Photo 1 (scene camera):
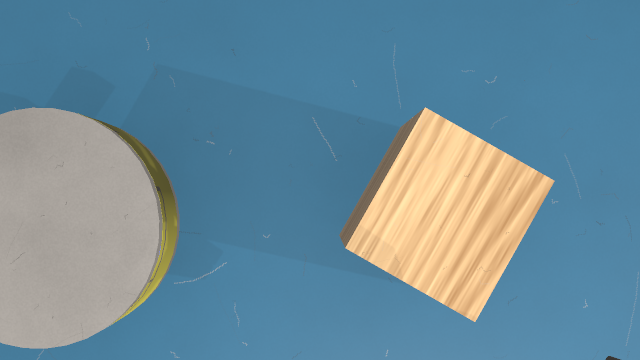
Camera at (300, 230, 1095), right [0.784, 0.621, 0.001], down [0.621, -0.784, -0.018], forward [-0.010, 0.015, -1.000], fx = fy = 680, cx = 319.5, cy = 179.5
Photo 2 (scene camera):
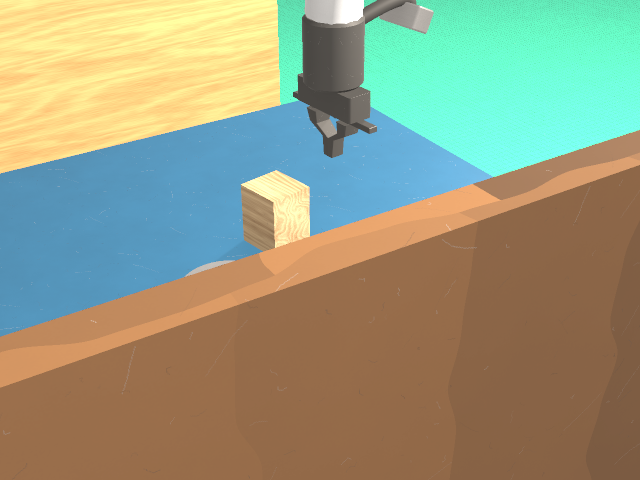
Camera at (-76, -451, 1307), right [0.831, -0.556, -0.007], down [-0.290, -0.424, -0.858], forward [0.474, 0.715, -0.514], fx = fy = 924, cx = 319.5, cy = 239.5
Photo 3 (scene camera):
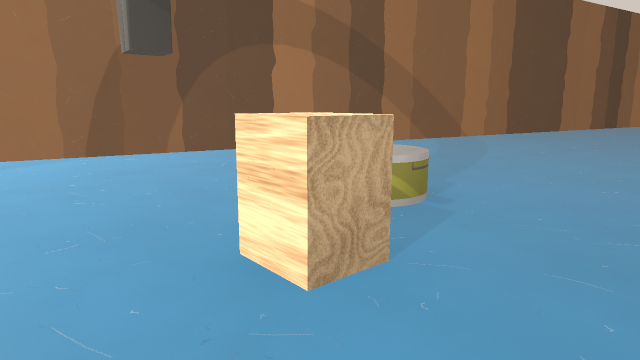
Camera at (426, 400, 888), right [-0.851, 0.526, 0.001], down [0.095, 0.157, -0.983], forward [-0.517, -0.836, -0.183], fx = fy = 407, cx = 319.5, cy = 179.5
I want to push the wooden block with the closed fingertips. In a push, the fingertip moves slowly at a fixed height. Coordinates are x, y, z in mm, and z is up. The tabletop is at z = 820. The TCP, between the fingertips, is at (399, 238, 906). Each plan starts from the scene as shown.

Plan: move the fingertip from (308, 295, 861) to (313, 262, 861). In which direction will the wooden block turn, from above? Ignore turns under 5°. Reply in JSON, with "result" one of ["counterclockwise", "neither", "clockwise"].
{"result": "counterclockwise"}

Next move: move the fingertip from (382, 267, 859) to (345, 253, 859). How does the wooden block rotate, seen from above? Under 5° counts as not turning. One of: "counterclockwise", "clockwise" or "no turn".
no turn

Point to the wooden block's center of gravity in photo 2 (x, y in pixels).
(275, 213)

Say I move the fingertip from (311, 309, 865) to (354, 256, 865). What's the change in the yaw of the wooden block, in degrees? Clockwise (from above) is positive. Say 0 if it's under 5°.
32

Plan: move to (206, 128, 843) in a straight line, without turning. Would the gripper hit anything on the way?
Yes.

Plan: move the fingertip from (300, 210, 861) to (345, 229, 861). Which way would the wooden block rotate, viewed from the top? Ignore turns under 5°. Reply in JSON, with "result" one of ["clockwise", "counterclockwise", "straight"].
{"result": "counterclockwise"}

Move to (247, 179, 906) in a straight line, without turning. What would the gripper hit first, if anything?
Nothing

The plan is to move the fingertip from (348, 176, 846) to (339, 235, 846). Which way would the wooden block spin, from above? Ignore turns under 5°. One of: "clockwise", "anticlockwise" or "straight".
straight

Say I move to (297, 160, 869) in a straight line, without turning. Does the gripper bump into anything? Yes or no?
No

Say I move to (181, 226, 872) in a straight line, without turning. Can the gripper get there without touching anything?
Yes
